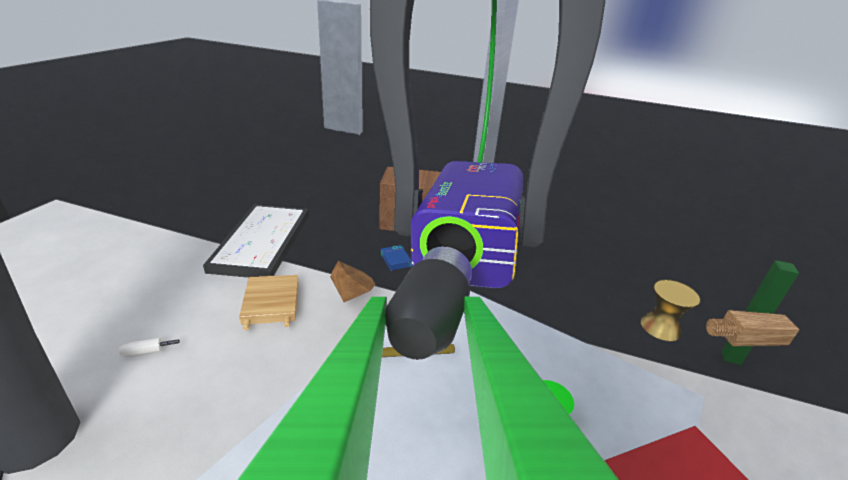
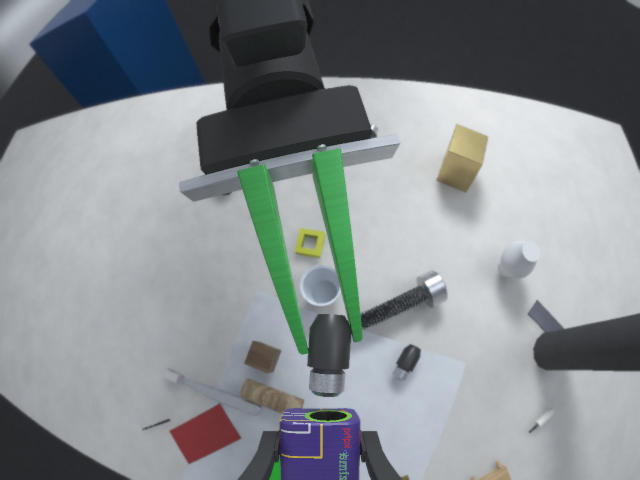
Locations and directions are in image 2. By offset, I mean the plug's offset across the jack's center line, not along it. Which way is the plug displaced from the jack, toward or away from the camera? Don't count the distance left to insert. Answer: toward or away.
away
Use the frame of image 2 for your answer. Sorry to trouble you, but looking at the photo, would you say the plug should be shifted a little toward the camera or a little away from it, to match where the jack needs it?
toward
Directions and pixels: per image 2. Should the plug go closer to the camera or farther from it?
Closer
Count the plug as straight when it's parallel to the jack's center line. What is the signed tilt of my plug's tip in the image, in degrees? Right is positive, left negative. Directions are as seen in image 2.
-4°
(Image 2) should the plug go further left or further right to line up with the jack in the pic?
further right
